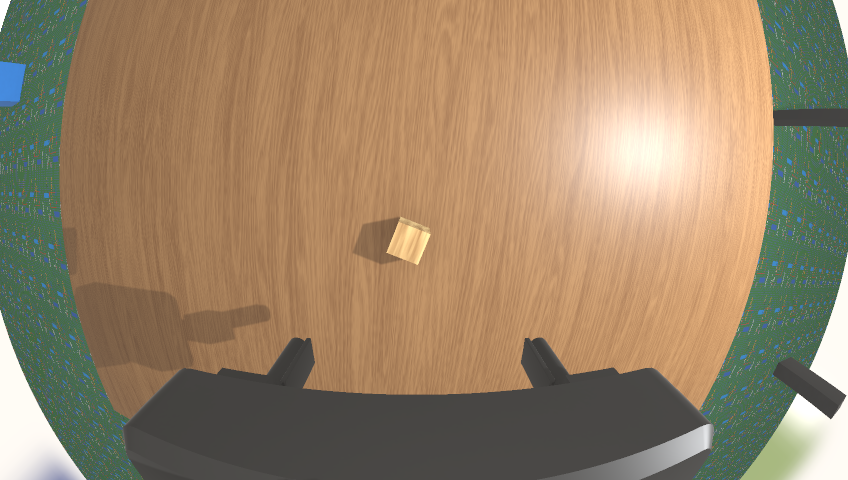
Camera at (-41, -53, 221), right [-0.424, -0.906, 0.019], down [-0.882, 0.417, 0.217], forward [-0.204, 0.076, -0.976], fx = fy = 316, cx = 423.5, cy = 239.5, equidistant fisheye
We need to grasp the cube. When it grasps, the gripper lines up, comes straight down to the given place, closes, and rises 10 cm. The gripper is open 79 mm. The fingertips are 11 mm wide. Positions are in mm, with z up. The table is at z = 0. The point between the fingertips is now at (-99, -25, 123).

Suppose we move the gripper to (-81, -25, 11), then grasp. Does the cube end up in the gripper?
Yes

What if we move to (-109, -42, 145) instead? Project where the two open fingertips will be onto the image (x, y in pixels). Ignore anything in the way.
(354, 394) and (592, 380)

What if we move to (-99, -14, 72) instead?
(325, 306) and (474, 307)

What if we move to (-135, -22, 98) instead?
(361, 382) and (521, 378)

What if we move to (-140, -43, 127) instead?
(404, 418) and (586, 402)

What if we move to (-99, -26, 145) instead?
(295, 385) and (543, 384)

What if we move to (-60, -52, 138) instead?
(305, 237) and (577, 238)

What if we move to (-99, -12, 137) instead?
(274, 380) and (498, 387)

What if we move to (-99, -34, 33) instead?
(368, 269) and (493, 268)
